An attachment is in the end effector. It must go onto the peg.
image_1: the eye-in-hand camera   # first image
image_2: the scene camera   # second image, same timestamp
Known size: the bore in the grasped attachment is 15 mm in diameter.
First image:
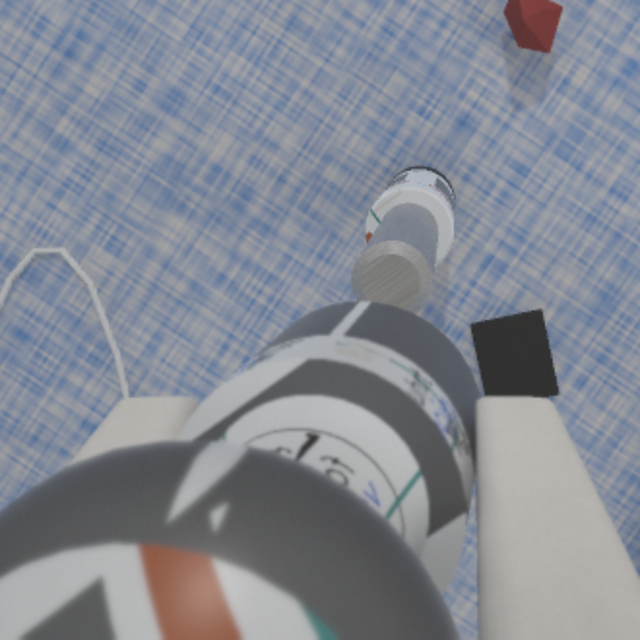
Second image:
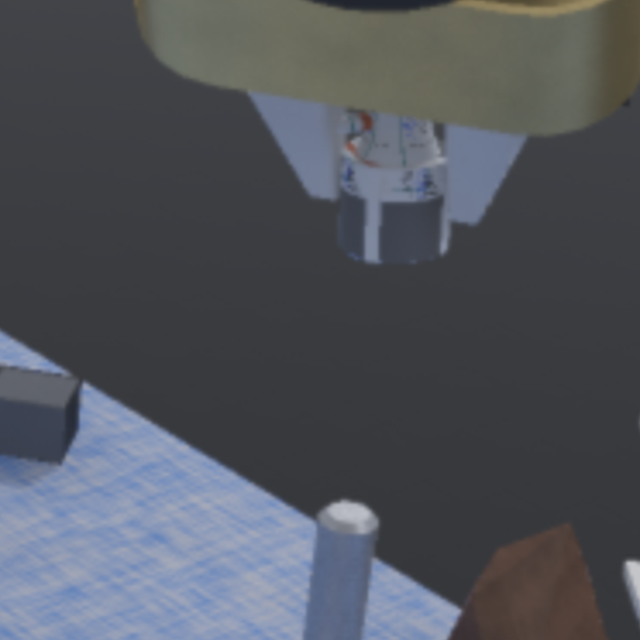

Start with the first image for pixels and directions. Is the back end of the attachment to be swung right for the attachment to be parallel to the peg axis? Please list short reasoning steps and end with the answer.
Leading end at (364, 419)
30 mm back along its center line: (283, 561)
If it were straight, that would be at (321, 565)
The difference has a component of 38.3 px left
At about 14.68 px/mm, that's 38.3 / 14.68 = 2.6 mm
Its back end leans asin(2.6 / 30) = 5° that way, so its leading end points right
=> Yes
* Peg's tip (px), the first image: (391, 282)
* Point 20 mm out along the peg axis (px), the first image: (381, 308)
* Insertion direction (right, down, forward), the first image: [0.00, -0.08, 1.00]
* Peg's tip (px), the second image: (349, 512)
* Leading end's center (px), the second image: (393, 244)
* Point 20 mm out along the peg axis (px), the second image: (359, 435)
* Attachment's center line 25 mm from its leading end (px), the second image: (398, 136)
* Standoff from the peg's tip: 67.7 mm
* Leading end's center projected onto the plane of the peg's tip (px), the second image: (356, 514)
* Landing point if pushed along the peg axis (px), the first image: (402, 285)
